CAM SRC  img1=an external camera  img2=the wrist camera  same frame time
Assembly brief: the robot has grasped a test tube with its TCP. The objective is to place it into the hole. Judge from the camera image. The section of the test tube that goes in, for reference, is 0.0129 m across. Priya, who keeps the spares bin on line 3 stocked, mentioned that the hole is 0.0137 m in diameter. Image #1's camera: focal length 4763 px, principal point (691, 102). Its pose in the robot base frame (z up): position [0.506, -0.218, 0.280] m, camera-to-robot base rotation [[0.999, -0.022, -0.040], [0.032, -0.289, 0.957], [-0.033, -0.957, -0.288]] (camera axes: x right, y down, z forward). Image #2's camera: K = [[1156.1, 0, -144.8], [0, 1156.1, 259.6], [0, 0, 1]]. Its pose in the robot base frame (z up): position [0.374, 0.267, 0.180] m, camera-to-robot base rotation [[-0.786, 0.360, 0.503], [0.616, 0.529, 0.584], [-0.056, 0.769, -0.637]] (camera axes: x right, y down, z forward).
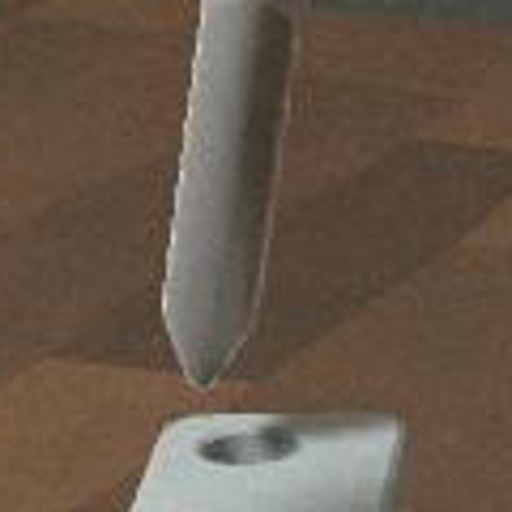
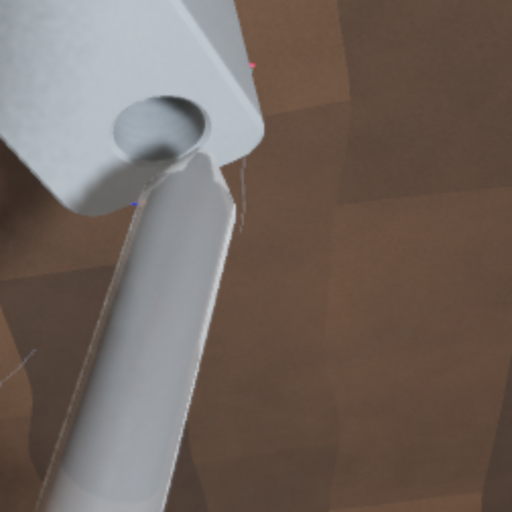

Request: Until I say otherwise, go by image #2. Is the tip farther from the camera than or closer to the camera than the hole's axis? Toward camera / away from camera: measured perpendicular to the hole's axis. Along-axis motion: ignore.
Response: closer

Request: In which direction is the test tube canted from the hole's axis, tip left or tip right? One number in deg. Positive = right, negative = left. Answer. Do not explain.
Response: 16

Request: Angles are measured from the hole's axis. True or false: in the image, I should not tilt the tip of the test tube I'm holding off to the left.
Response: False

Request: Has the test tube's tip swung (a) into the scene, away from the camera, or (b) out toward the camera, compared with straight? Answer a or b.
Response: a

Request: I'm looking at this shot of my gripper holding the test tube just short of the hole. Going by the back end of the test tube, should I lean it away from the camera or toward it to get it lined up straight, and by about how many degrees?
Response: Away from the camera, 10°
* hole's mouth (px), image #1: (250, 444)
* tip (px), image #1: (199, 383)
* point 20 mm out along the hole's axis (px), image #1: (241, 305)
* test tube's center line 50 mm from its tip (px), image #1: (243, 73)
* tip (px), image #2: (202, 156)
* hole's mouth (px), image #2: (159, 133)
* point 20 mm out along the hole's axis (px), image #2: (175, 232)
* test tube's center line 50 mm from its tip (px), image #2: (125, 420)
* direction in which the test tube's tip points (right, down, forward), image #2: [0.37, -0.67, 0.65]
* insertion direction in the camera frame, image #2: [0.06, -0.77, 0.64]
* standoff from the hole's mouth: 0.95 cm
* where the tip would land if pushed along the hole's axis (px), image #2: (193, 110)
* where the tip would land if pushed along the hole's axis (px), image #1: (204, 448)

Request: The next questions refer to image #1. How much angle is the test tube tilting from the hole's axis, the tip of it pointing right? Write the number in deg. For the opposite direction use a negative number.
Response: -10

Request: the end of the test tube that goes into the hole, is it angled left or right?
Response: left
